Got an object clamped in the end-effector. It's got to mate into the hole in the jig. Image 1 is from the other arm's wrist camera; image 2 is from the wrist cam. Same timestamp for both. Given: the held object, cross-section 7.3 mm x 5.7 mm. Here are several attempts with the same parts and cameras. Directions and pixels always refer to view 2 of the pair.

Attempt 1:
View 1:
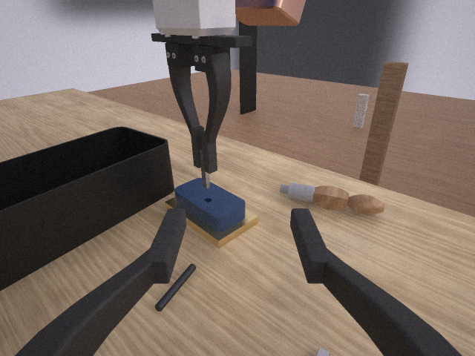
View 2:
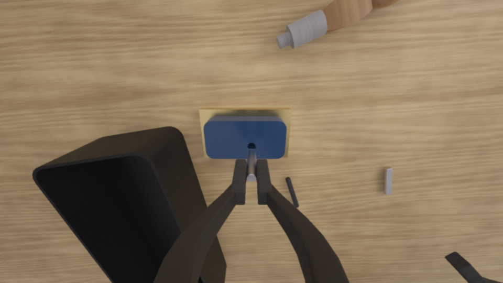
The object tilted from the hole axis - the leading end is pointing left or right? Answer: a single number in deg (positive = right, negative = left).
0
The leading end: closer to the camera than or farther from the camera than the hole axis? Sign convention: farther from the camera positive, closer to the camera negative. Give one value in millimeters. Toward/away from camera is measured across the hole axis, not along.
0
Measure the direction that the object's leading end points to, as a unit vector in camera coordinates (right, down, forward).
[0.00, -0.39, 0.92]

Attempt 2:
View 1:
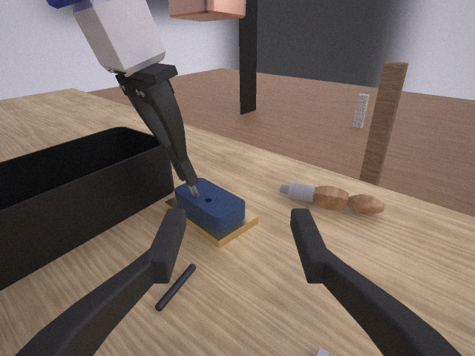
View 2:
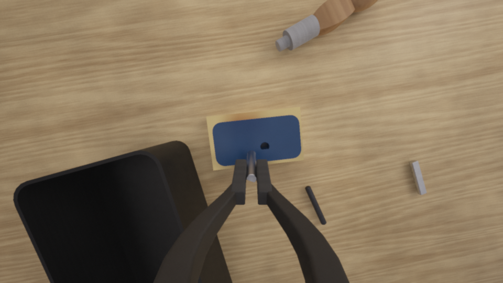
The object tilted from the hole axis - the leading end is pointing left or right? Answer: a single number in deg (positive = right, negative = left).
2
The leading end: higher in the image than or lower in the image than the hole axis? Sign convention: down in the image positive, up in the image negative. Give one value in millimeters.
6
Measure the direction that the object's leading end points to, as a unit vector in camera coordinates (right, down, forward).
[0.00, -0.39, 0.92]

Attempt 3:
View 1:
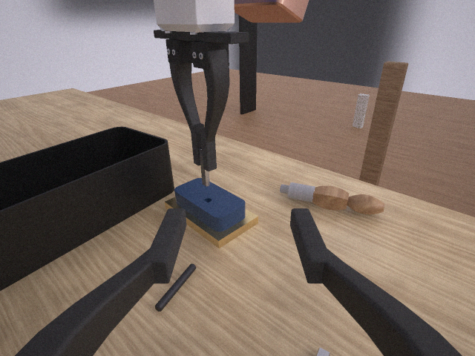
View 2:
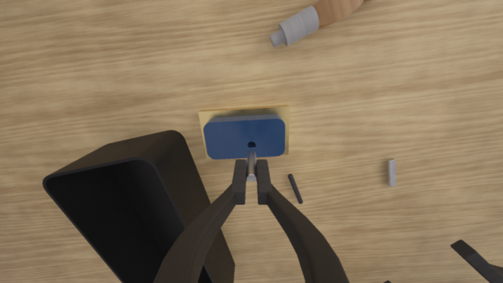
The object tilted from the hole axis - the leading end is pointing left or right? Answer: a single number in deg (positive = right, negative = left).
0
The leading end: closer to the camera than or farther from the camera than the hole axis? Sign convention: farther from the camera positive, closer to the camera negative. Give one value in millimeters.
0
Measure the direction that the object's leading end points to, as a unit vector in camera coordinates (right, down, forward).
[0.00, -0.39, 0.92]

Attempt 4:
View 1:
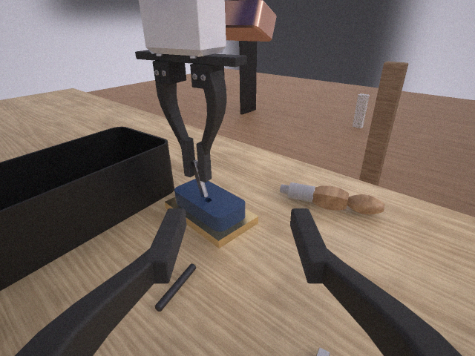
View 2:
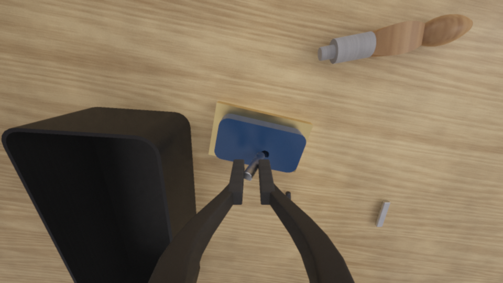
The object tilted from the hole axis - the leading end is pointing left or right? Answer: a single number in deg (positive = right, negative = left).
17
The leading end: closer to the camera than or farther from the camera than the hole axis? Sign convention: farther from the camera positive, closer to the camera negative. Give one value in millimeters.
-1
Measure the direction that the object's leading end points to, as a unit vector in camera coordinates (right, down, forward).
[0.30, -0.33, 0.90]

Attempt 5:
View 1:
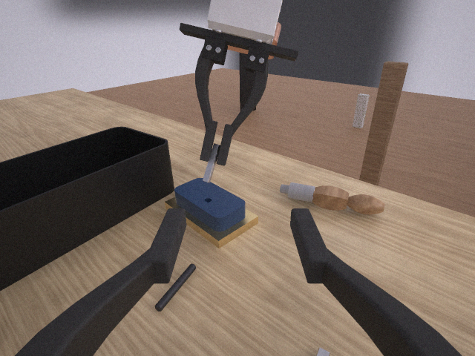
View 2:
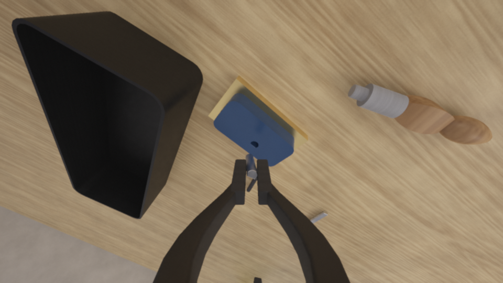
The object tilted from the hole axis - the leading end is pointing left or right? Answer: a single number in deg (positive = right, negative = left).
-9
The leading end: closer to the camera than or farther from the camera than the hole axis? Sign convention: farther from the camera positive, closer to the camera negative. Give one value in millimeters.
-1
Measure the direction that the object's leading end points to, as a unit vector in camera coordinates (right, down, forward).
[-0.06, -0.23, 0.97]
